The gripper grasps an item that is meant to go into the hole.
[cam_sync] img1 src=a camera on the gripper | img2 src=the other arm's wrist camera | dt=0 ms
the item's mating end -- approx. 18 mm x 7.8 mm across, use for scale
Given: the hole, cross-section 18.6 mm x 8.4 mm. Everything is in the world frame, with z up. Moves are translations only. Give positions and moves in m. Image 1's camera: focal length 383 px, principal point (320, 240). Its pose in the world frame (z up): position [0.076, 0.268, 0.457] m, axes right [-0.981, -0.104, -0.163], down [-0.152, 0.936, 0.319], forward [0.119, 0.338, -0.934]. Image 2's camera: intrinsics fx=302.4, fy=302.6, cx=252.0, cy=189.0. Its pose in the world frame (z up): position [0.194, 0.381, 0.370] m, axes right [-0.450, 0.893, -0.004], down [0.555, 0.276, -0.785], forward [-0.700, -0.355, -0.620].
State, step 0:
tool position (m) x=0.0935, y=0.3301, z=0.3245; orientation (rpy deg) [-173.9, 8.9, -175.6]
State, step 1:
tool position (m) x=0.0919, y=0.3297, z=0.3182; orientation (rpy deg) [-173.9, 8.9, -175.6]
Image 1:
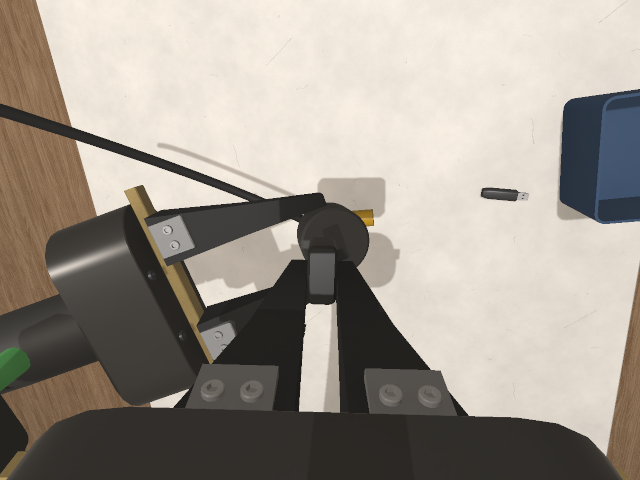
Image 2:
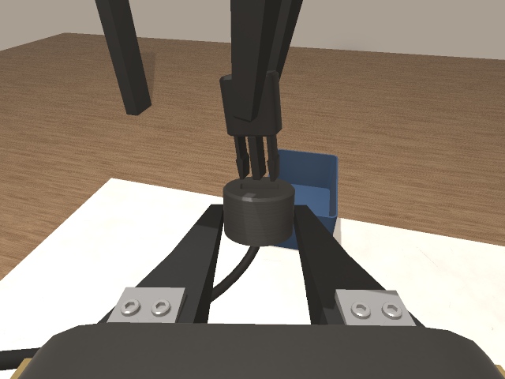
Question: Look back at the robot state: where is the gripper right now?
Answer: x=0.0919, y=0.3297, z=0.3182
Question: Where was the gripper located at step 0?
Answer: x=0.0935, y=0.3301, z=0.3245
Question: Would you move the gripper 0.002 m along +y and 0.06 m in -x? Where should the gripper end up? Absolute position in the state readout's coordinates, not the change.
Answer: x=0.0319, y=0.3317, z=0.3182
